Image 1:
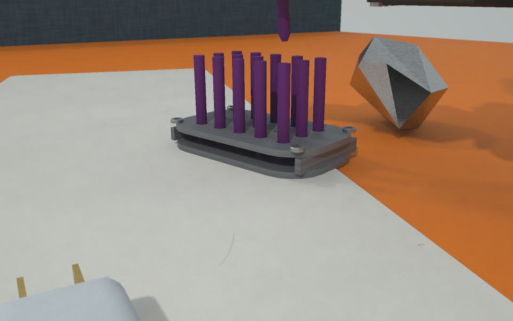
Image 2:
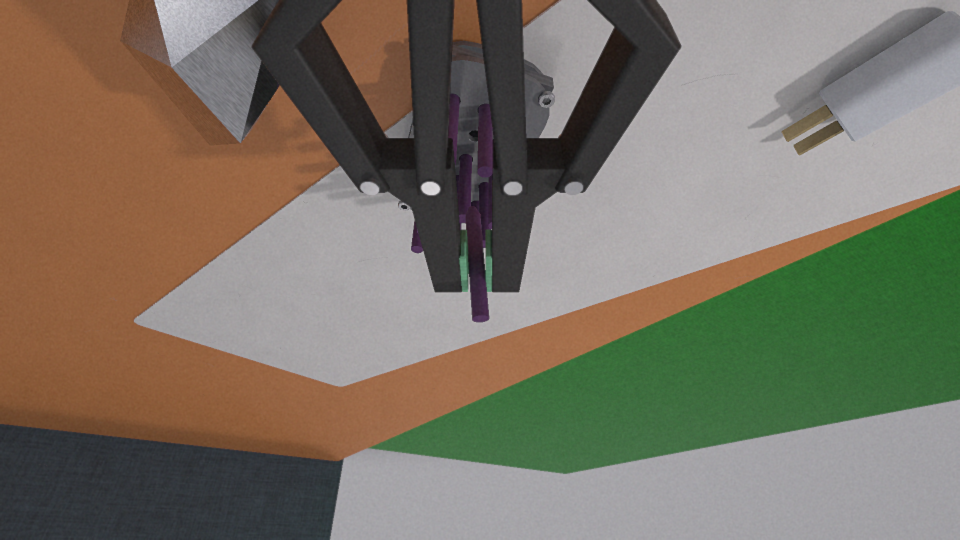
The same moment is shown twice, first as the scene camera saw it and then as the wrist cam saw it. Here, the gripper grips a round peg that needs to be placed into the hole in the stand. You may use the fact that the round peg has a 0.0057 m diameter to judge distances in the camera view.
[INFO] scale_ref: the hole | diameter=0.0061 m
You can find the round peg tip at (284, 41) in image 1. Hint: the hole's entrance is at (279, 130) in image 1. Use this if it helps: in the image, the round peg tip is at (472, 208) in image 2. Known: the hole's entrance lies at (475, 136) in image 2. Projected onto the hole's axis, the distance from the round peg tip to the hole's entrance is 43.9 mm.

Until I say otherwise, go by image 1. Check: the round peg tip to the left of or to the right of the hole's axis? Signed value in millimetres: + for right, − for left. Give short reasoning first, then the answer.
Tip at (284, 41), hole at (279, 130)
Gap along the axis ≈ 43.9 mm
Pushed straight in, it lands at (283, 131)
Its miss has a component of 4.8 px right
Scale that way ≈ 1.99 px/mm
Offset = 4.8 / 1.99 = 2.4 mm
Final answer: 2.4
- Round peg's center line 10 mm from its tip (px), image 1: (283, 19)
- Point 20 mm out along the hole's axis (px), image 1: (279, 91)
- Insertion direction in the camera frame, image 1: [0.01, 0.95, 0.31]
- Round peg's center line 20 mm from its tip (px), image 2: (475, 252)
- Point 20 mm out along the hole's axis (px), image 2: (474, 168)
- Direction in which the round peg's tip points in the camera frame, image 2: [-0.08, -0.86, 0.50]
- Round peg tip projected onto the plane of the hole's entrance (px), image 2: (474, 131)
